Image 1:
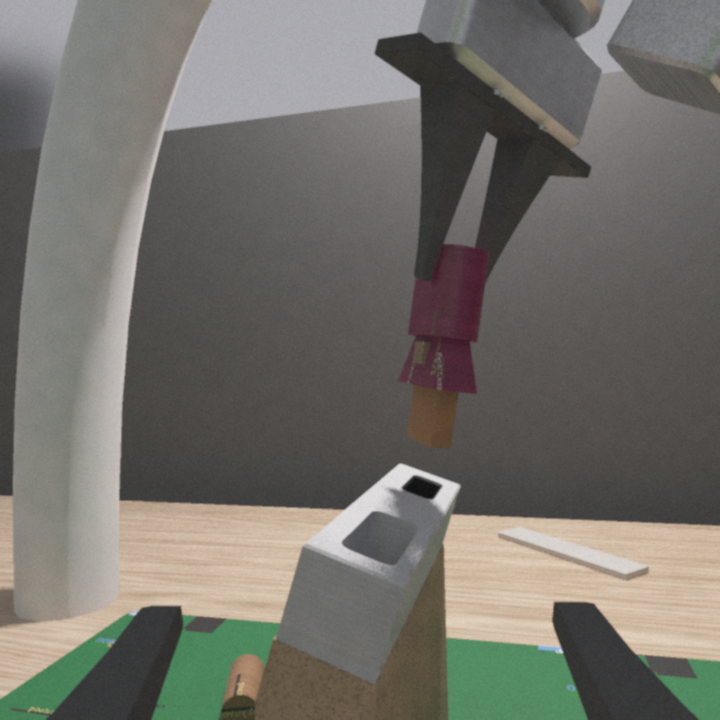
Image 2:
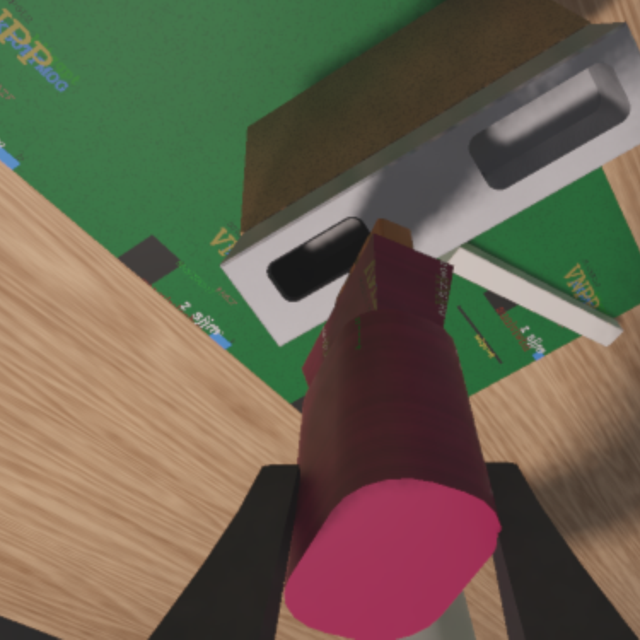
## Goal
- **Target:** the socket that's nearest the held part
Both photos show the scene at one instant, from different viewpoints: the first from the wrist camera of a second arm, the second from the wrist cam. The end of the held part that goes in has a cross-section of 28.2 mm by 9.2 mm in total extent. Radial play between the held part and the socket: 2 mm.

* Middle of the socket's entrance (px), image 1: (422,486)
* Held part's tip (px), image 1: (427,442)
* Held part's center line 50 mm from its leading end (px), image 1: (443,326)
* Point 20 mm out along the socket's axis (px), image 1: (435,445)
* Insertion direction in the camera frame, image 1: [-0.28, 0.96, 0.09]
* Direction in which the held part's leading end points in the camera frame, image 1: [-0.13, 0.99, 0.00]
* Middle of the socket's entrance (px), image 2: (322,260)
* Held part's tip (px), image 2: (371,265)
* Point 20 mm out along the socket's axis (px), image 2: (314,286)
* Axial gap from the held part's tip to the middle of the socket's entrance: 23.3 mm
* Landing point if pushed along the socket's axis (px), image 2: (373,236)
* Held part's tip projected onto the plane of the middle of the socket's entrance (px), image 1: (412,493)
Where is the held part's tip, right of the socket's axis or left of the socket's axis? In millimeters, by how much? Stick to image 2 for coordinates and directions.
Right, 13.9 mm
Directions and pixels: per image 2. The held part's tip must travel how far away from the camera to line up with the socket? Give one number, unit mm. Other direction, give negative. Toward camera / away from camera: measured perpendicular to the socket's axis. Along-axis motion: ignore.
10.1
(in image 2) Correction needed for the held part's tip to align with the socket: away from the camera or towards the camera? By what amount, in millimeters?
Away, 10.1 mm
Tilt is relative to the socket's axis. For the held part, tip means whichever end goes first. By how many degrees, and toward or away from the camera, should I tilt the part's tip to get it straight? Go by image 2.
9 degrees, away from the camera.
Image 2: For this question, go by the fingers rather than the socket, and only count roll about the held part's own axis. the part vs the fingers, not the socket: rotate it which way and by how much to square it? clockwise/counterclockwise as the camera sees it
counterclockwise, 26°
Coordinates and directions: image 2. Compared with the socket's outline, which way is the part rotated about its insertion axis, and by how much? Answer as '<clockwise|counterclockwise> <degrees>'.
counterclockwise 33
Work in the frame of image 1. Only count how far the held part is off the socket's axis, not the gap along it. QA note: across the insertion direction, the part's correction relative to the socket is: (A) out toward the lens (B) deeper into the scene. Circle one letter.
B
